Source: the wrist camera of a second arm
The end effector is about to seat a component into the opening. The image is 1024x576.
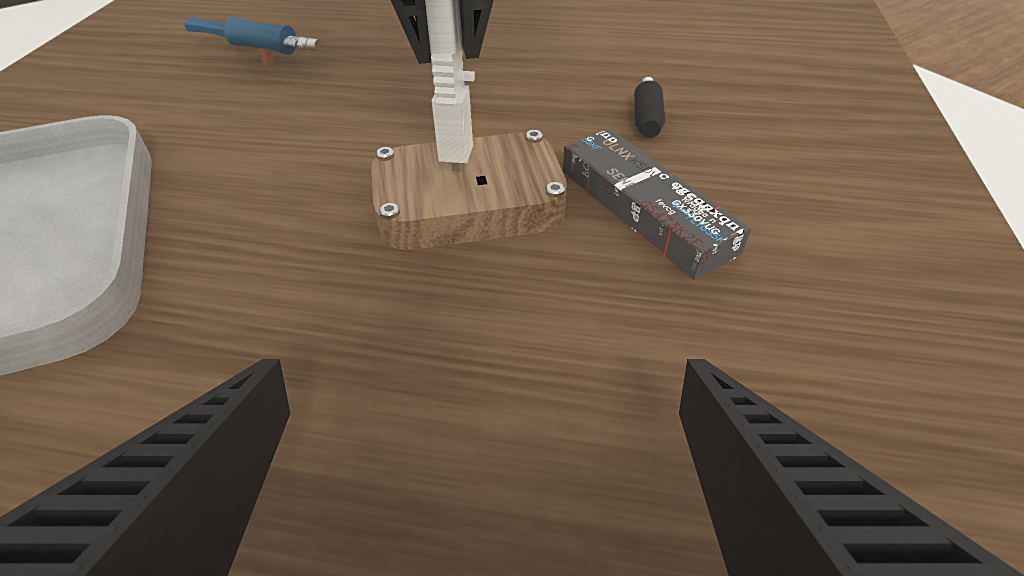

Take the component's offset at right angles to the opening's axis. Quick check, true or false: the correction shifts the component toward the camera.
True
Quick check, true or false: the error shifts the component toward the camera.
False
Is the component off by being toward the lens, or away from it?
Away from the lens, 5 mm.
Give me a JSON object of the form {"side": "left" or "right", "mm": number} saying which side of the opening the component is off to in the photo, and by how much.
{"side": "left", "mm": 8}
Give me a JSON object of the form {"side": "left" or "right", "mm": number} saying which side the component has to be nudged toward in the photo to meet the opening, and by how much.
{"side": "right", "mm": 8}
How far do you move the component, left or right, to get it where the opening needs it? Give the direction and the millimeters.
8 mm right
